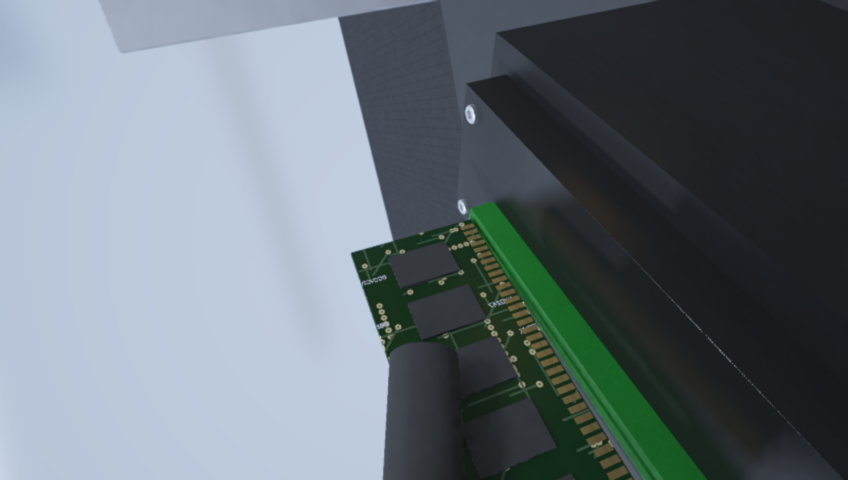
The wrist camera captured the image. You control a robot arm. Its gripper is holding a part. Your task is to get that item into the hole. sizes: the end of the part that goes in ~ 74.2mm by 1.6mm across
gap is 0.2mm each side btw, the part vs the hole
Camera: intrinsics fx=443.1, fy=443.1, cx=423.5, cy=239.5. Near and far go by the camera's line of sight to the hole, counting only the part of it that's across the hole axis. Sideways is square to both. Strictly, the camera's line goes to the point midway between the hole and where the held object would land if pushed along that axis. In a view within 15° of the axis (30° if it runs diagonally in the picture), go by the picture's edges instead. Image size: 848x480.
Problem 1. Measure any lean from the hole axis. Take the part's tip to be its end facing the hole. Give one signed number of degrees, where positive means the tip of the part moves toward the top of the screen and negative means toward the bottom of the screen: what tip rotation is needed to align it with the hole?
2
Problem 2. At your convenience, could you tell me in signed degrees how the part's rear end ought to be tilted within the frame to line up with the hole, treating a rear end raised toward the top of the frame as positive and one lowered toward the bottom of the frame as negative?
-2°
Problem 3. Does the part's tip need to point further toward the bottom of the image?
No
